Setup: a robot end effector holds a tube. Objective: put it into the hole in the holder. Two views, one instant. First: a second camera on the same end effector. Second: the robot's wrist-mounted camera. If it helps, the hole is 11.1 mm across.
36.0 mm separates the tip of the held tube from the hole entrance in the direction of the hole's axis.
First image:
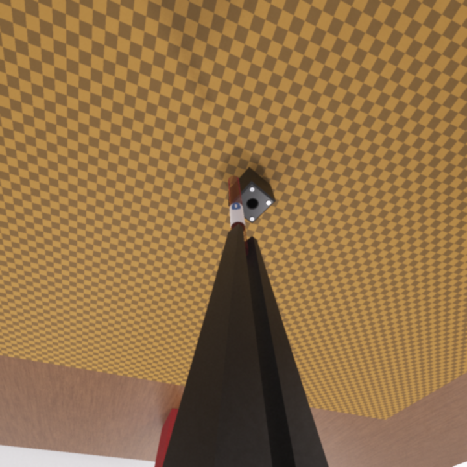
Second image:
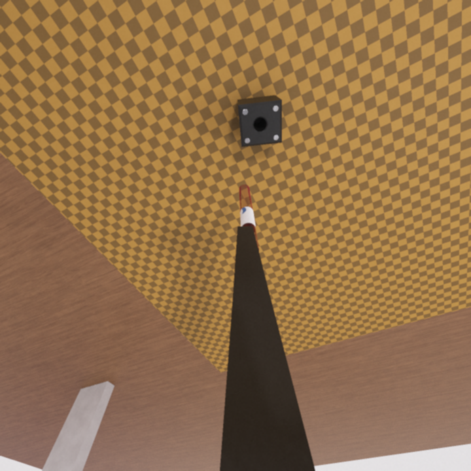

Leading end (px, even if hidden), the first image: (233, 180)
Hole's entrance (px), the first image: (252, 203)
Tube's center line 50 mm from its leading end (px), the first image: (236, 212)
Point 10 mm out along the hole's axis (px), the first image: (253, 208)
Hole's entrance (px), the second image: (260, 124)
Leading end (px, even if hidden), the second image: (244, 189)
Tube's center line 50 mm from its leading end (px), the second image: (247, 215)
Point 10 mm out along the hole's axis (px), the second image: (261, 127)
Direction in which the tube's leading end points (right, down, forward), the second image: [0.00, -0.51, 0.86]
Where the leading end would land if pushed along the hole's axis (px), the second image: (243, 173)
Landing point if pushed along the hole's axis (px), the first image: (233, 165)

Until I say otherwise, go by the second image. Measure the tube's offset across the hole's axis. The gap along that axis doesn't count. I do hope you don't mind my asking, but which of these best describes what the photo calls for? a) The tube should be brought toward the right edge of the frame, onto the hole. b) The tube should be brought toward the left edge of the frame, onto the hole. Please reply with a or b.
a

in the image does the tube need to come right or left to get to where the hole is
right

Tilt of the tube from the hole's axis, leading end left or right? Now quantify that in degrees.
Left, 1 degree

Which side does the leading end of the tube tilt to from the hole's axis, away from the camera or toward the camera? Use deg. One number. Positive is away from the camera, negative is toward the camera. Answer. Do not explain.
3

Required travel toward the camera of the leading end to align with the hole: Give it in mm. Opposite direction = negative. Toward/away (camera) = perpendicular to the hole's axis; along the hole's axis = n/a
38.1

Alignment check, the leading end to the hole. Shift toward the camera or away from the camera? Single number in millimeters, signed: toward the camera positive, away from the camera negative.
38.1
